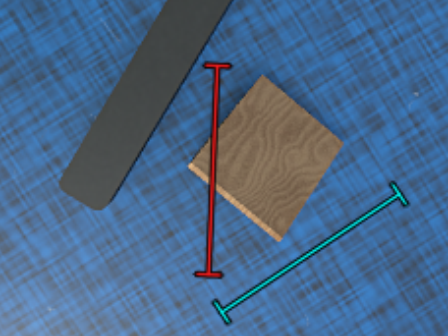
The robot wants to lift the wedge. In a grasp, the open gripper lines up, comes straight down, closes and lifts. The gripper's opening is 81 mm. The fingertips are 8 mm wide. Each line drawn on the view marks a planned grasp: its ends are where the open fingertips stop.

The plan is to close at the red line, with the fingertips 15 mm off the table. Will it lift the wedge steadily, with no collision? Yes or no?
No
